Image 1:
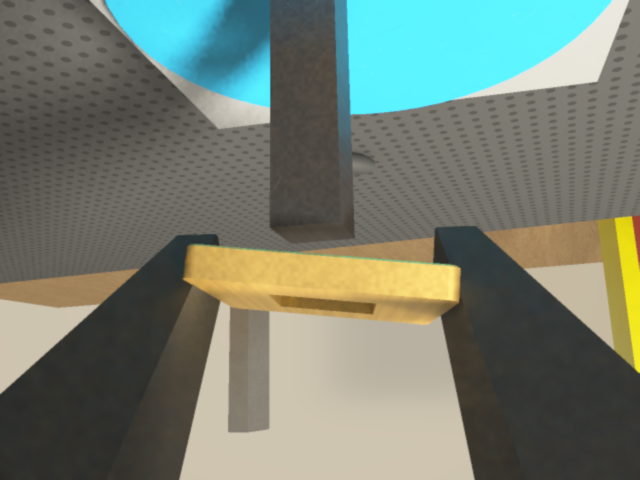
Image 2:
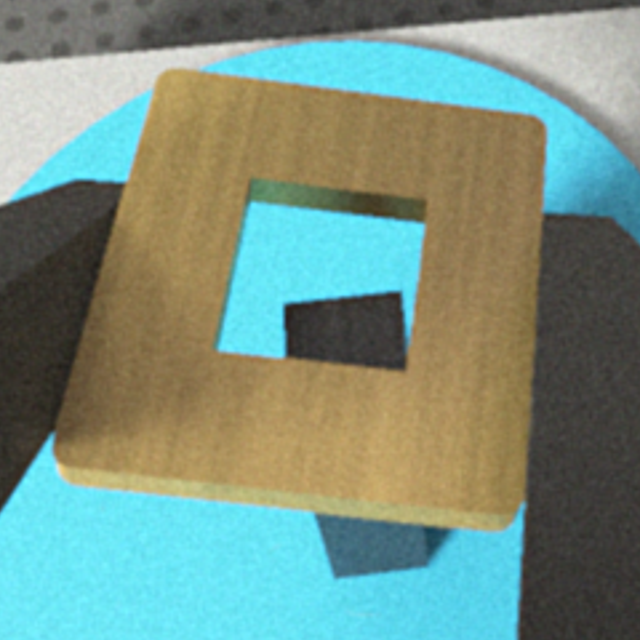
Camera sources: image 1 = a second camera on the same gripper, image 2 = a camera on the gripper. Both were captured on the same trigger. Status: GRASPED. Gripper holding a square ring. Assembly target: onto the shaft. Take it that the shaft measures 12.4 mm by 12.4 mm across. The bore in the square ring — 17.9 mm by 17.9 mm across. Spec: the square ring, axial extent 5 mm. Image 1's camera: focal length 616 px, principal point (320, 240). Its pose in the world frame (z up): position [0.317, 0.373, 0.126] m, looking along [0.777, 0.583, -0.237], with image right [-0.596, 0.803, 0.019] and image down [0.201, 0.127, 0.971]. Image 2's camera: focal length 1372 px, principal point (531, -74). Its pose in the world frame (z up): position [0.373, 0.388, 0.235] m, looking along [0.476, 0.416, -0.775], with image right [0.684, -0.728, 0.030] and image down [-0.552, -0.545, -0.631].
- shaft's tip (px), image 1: (314, 233)
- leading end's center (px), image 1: (327, 276)
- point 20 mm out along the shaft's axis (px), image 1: (315, 346)
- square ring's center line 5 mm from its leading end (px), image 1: (324, 303)
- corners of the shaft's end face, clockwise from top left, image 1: (269, 227), (340, 221), (354, 238), (290, 243)
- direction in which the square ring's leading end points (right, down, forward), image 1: [0.09, -0.97, 0.21]
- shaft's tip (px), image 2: (345, 353)
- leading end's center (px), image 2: (323, 294)
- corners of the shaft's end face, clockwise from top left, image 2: (282, 302), (402, 289), (411, 406), (284, 421)
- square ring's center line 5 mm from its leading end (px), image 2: (325, 272)
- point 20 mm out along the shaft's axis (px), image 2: (329, 267)
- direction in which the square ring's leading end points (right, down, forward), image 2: [-0.14, 0.63, 0.76]
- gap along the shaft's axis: 7.3 mm
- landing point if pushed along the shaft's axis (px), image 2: (329, 324)
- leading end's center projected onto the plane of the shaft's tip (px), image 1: (326, 237)
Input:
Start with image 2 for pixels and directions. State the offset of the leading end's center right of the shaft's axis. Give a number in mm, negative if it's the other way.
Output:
-1.0
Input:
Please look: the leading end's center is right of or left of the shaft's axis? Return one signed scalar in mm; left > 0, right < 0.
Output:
1.0
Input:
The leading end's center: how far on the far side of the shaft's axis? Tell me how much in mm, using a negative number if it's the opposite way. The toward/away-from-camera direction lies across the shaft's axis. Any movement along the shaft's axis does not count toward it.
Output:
3.5
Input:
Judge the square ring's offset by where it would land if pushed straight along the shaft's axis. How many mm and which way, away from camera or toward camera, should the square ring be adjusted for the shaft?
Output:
3.5 mm toward the camera.
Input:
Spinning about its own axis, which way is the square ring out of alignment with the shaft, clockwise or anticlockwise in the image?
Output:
It's out clockwise.
